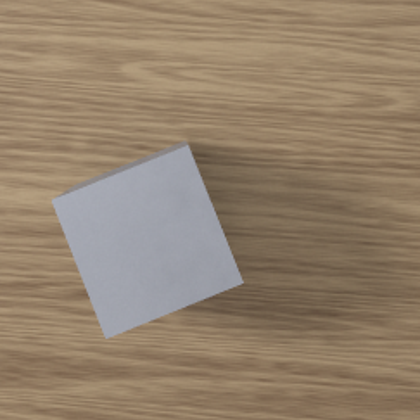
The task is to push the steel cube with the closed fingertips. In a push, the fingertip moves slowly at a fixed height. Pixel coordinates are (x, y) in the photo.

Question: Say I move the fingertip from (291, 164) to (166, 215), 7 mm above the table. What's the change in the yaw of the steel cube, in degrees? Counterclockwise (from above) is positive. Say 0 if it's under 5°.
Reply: 0
